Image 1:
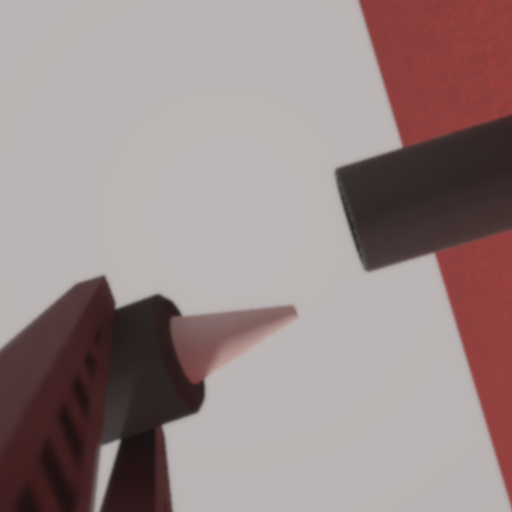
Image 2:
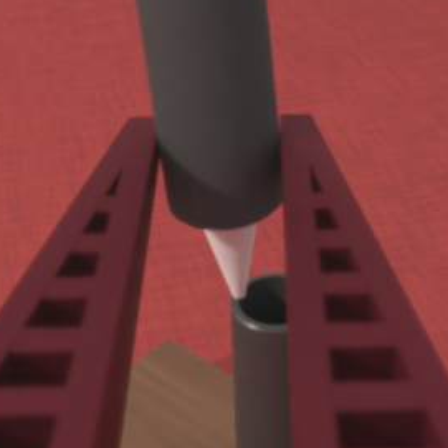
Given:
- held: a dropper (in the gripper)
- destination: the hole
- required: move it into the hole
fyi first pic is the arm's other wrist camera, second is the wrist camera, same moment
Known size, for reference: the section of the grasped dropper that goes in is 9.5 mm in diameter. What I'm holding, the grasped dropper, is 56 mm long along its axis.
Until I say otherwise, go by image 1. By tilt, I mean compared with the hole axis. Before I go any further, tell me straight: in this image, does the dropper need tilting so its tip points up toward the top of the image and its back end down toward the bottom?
No

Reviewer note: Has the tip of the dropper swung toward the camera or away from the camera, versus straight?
The tip has swung 4° toward the camera.

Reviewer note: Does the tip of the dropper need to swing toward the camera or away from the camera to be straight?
The tip needs to swing 4° away from the camera.

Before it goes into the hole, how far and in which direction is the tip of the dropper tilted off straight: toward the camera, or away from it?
4° toward the camera

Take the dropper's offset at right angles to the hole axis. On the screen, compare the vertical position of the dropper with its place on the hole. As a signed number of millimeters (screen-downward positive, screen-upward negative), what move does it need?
-9.8 mm

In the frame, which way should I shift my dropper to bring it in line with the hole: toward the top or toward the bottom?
top

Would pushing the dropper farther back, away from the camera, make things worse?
No

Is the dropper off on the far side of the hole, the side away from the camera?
No

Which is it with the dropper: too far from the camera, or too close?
Too close to the camera, 9.4 mm.
